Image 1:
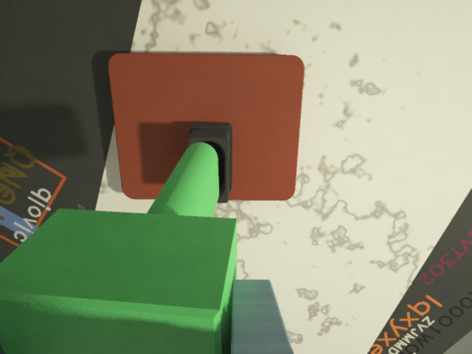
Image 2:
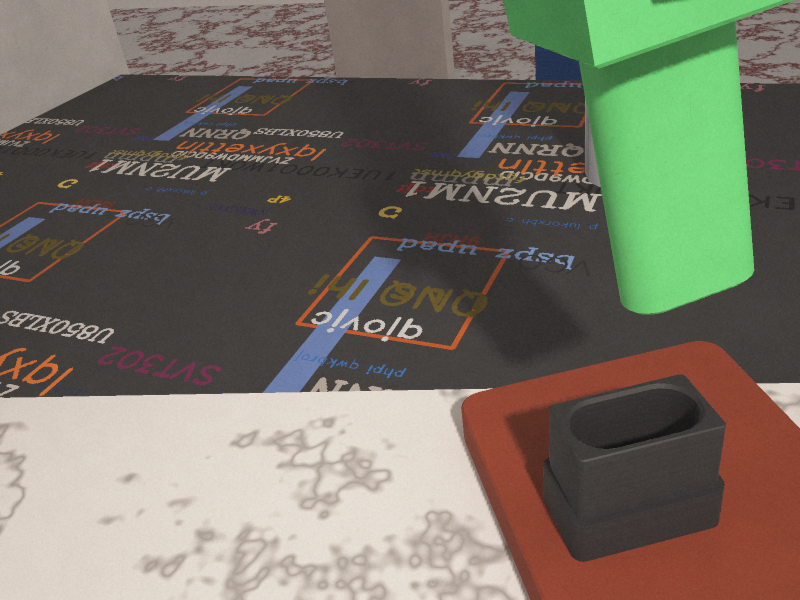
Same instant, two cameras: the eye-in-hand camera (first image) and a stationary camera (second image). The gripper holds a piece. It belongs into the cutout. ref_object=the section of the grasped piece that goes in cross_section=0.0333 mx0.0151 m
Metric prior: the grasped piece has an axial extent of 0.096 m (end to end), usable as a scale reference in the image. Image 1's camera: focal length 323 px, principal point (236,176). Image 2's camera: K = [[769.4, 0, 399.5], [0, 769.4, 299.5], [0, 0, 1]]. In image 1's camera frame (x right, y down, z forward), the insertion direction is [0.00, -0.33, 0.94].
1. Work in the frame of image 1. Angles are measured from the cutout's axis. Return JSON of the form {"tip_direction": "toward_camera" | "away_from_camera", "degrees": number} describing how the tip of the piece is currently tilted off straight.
{"tip_direction": "toward_camera", "degrees": 10}

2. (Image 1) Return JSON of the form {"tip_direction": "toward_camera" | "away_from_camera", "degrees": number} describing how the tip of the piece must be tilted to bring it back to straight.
{"tip_direction": "away_from_camera", "degrees": 10}

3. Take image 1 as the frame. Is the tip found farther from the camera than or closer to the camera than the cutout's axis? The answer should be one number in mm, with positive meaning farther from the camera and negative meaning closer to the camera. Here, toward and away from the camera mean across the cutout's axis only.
-11

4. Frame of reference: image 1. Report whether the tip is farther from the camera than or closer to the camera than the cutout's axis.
Closer

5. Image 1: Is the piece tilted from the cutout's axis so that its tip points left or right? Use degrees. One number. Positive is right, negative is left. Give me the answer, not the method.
4

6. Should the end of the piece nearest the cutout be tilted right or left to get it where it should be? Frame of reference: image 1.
left
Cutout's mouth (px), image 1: (208,171)
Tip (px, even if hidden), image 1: (203,174)
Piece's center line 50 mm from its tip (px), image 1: (173,242)
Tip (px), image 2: (686,287)
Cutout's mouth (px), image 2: (634,414)
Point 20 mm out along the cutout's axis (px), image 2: (638,357)
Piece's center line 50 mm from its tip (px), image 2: (662,92)
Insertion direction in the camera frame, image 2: [0.12, 0.83, 0.55]
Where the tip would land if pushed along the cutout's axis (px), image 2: (675,406)
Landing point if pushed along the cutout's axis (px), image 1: (209,152)

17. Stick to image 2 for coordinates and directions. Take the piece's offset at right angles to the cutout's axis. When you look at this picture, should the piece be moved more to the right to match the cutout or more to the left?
left

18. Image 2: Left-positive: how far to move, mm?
10 mm
